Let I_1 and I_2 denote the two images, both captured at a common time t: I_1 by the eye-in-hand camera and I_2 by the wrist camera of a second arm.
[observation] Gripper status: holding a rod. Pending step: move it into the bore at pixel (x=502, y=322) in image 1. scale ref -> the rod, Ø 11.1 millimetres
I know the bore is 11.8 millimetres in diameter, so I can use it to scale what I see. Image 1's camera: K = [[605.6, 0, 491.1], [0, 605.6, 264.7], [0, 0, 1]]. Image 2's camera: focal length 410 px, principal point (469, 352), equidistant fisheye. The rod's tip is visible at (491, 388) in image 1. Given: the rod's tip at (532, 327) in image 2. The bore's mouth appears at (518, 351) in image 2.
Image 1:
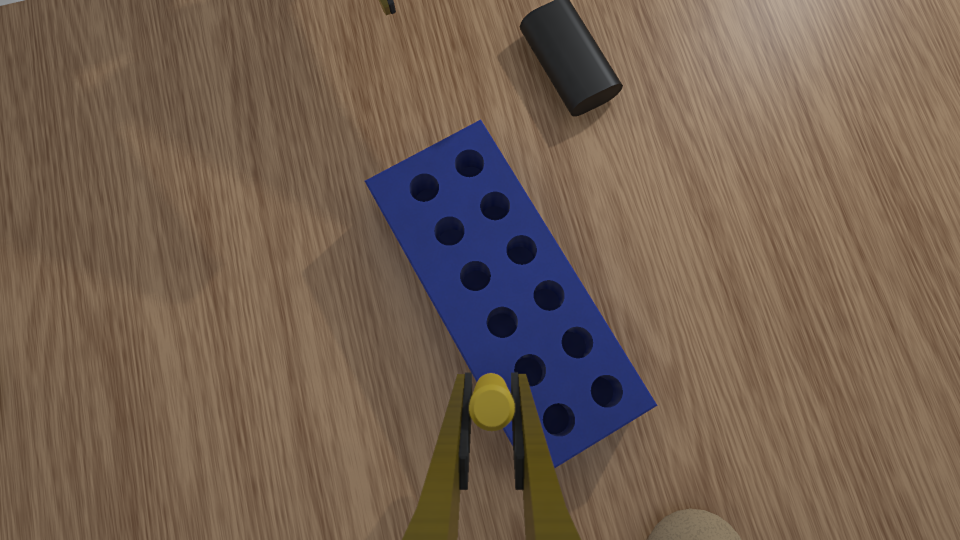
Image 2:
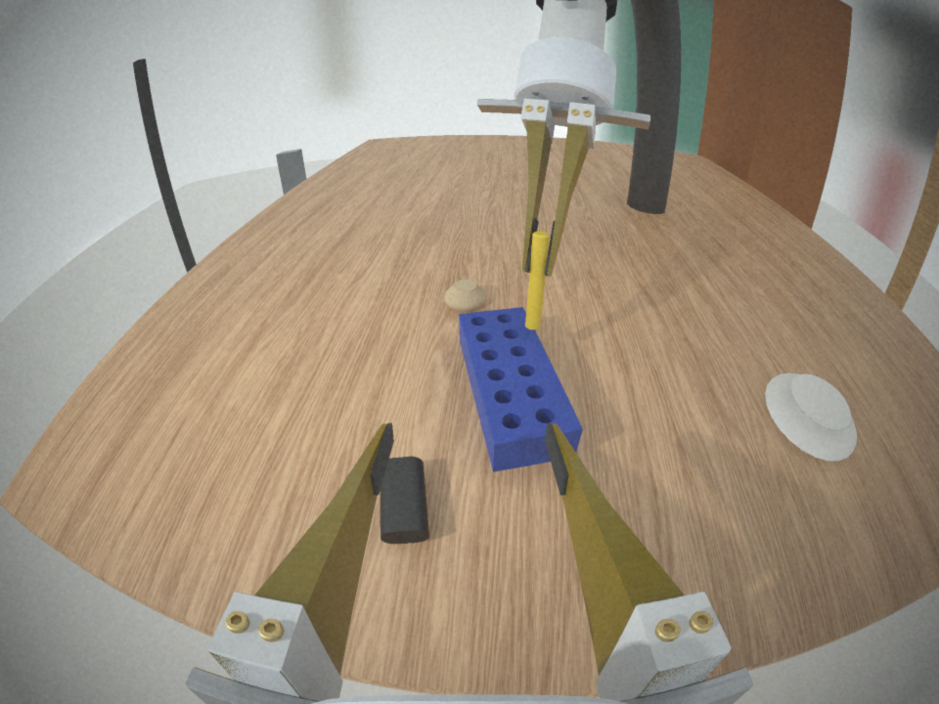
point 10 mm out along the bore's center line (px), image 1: (502, 318)
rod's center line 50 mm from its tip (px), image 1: (491, 400)
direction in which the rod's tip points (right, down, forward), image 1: [0.00, 0.14, 0.99]
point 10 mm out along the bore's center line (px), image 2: (519, 339)
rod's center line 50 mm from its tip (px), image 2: (538, 264)
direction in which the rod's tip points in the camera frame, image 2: [-0.01, 0.82, 0.57]
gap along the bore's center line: 5 mm
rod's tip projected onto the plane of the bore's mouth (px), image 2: (532, 332)
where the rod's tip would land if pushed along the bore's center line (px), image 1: (491, 388)
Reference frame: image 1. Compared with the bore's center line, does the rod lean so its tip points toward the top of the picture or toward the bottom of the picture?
up
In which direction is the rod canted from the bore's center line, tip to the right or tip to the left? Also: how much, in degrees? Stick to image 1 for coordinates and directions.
left, 0.2°
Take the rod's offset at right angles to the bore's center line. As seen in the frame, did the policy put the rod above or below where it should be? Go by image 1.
Below
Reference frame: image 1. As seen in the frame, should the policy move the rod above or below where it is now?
Above
